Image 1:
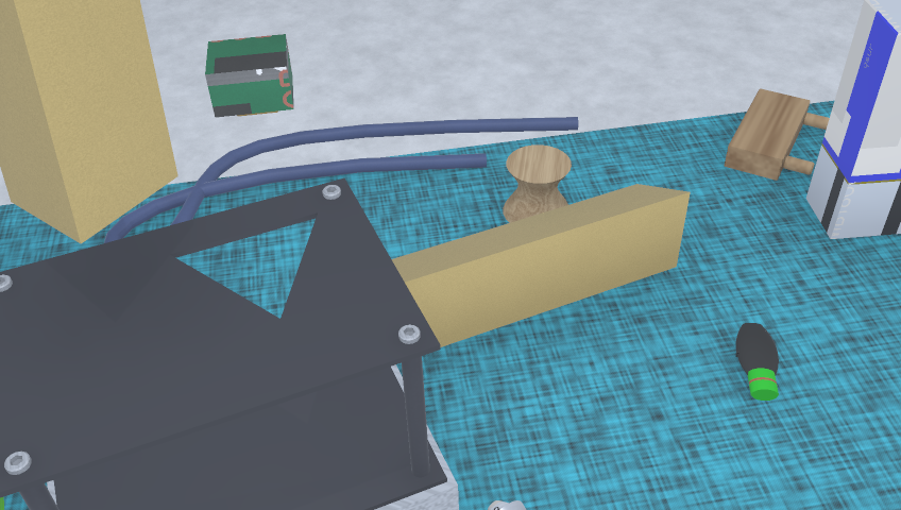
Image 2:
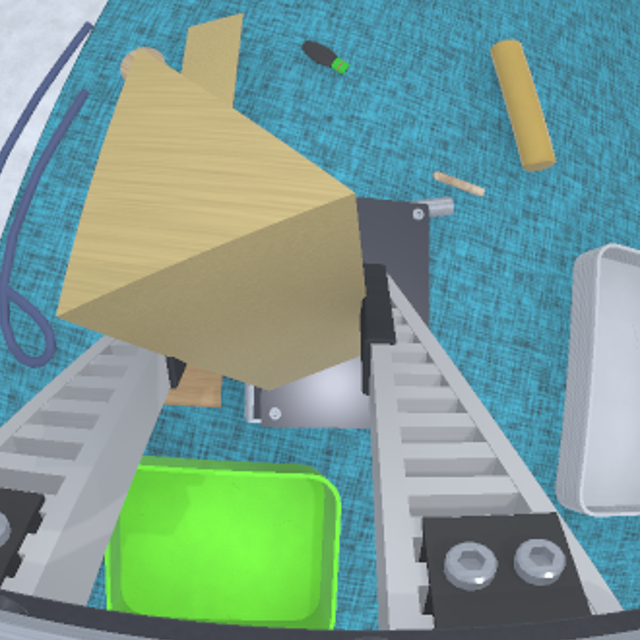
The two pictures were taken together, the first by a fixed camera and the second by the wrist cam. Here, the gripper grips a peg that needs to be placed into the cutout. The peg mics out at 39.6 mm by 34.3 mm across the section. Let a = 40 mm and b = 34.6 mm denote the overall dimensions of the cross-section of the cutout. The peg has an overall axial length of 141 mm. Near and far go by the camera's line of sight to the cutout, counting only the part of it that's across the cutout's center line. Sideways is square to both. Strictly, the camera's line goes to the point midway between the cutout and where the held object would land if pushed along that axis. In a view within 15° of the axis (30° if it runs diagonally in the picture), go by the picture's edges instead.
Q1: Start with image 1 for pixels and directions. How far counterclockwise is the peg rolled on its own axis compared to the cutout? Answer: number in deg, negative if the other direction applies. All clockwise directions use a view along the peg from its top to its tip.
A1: -8
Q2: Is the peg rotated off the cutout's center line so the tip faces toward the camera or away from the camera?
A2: Toward
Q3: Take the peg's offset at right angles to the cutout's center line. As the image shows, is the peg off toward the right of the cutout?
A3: No
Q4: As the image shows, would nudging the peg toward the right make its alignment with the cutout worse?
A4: No
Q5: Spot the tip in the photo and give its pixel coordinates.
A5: [91, 205]
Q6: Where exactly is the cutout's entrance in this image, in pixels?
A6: [256, 259]
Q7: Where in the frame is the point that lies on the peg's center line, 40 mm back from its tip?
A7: [46, 35]
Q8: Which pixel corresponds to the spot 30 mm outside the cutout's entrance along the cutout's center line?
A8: [234, 165]
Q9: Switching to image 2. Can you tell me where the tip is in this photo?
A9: [309, 341]
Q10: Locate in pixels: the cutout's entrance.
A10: [322, 265]
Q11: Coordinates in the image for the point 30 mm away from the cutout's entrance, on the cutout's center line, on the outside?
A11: [337, 248]
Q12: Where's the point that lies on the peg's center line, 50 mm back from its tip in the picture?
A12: [287, 315]
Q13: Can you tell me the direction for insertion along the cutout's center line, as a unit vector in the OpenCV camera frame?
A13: [-0.22, 0.09, 0.97]
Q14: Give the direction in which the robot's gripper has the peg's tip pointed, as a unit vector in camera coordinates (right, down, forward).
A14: [0.05, 0.17, 0.98]
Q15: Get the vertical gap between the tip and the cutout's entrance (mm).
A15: 23.4 mm
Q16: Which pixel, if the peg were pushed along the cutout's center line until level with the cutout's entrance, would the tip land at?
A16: [300, 346]
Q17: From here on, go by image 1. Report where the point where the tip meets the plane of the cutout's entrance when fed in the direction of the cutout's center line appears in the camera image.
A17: [117, 277]
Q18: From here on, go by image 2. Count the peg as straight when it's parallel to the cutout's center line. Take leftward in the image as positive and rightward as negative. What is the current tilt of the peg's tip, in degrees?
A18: -16°
